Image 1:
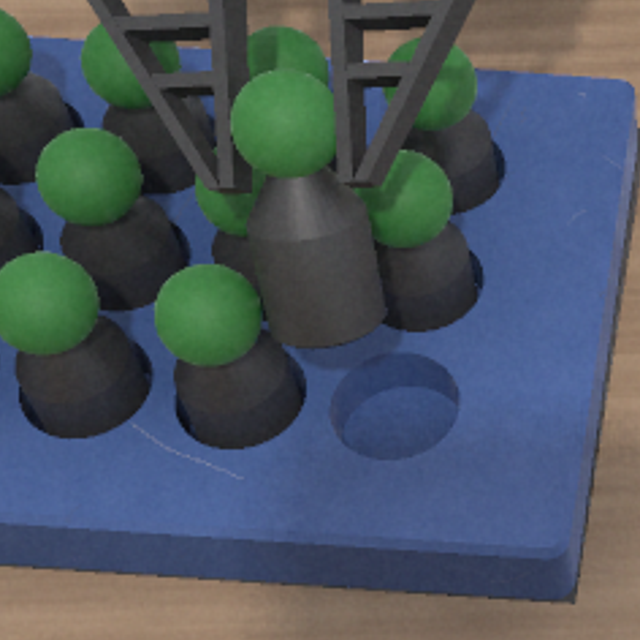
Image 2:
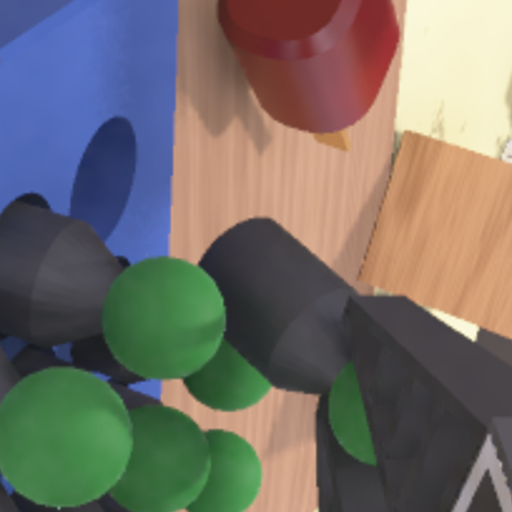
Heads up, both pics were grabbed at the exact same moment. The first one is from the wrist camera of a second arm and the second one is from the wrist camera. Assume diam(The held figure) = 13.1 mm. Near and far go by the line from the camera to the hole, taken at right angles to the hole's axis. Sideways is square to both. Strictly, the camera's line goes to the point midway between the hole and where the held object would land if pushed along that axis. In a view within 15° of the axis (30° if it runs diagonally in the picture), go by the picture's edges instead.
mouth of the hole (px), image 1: (395, 405)
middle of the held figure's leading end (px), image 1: (329, 323)
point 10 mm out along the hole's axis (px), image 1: (382, 359)
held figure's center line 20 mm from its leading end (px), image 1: (295, 161)
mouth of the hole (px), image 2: (104, 184)
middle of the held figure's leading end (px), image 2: (234, 264)
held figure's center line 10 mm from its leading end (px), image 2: (294, 319)
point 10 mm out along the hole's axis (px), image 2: (185, 207)
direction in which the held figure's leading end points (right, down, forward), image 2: [-0.50, -0.59, 0.63]
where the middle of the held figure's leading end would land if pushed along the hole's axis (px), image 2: (103, 223)
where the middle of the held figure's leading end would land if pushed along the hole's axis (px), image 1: (353, 400)

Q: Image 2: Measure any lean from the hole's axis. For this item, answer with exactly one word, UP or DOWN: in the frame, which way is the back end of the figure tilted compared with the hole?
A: DOWN

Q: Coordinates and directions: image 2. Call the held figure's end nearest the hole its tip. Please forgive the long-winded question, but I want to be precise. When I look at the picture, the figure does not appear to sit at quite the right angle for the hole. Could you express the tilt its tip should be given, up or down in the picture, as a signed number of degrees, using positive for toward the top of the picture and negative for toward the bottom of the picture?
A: -20°

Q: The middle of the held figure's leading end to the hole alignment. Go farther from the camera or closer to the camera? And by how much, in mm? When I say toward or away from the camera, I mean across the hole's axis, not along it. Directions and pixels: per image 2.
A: 2.8 mm closer

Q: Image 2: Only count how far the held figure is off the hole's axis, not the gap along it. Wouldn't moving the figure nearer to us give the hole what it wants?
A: Yes

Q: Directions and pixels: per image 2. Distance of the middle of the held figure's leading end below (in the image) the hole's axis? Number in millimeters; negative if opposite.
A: 4.3

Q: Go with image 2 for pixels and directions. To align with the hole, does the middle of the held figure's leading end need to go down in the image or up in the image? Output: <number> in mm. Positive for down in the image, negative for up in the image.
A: -4.3

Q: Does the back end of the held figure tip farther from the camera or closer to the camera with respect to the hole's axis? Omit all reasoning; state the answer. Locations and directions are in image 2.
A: closer

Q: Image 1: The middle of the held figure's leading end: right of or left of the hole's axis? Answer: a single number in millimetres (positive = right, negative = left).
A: -4.6

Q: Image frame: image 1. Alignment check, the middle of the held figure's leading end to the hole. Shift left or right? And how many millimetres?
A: 4.6 mm right
